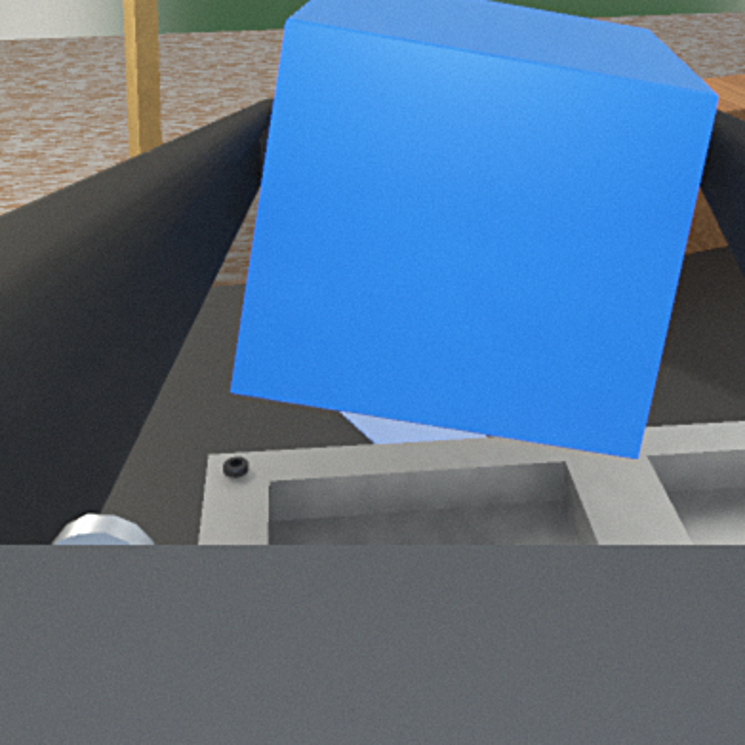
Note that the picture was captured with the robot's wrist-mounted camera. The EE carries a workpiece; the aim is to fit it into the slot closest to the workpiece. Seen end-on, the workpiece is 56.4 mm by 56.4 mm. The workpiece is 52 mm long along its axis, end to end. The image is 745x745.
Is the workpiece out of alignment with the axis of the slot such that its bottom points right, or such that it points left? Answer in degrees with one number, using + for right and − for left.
-8
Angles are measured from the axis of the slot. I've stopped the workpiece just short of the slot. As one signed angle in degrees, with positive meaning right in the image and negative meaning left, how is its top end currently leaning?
8°
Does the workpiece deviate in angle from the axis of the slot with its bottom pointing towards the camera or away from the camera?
Towards
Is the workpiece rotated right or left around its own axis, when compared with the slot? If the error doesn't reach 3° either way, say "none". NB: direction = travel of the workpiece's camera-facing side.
Left
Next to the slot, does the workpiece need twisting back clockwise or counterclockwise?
counterclockwise
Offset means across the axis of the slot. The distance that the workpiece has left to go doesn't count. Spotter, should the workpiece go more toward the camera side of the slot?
Yes
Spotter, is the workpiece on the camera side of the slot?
No
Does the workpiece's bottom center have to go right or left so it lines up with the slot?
Right
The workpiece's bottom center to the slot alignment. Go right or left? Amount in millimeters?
Right, 1.3 mm
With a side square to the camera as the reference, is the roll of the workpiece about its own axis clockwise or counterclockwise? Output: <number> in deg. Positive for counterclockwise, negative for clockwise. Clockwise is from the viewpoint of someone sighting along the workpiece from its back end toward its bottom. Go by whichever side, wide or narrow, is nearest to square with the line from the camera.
3
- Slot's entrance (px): [440, 575]
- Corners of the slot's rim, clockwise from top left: [269, 481], [565, 461], [659, 695], [262, 738]
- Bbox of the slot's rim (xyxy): [262, 461, 659, 738]
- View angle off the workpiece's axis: 66°
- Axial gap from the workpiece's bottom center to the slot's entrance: 42.5 mm
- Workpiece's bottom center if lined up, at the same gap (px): [449, 348]
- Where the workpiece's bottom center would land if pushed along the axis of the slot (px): [433, 564]
